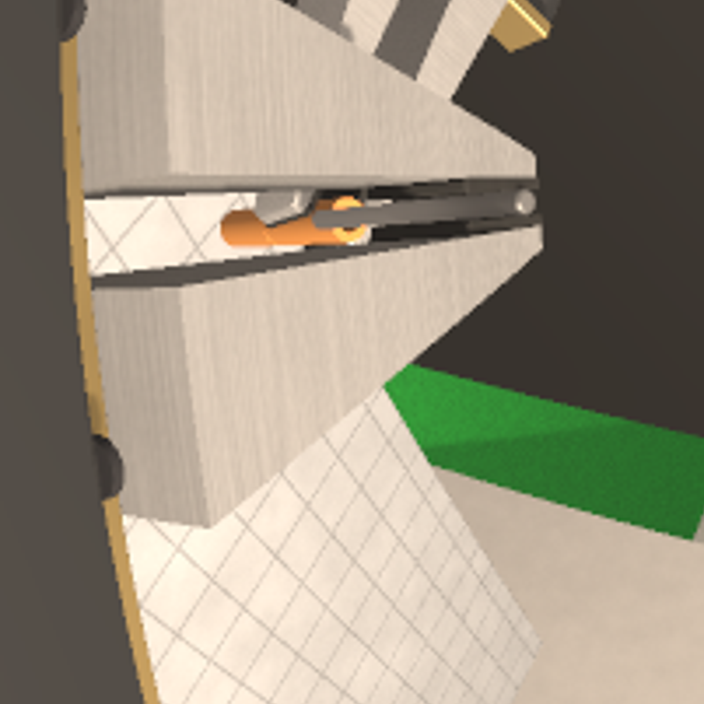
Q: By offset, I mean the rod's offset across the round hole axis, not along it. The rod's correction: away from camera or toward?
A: Away from the camera.
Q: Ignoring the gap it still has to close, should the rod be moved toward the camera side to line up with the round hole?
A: No
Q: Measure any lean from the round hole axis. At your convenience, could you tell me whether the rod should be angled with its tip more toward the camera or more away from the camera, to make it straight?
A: Toward
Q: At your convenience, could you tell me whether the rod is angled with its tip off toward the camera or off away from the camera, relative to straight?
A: Away
